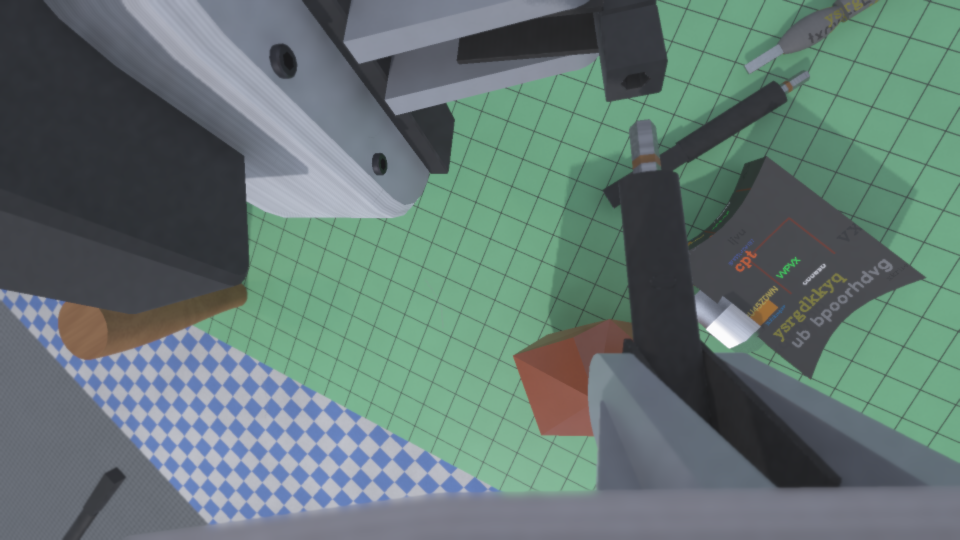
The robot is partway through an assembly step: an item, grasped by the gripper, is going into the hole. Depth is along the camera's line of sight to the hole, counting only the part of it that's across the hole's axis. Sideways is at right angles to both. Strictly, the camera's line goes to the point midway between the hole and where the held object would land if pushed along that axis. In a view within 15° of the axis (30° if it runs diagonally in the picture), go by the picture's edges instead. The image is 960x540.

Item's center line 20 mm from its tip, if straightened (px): [662, 245]
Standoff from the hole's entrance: 8.0 mm
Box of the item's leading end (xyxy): [630, 119, 653, 131]
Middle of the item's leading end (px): [641, 125]

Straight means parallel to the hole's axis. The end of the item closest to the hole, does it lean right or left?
It leans right.
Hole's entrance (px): [635, 81]
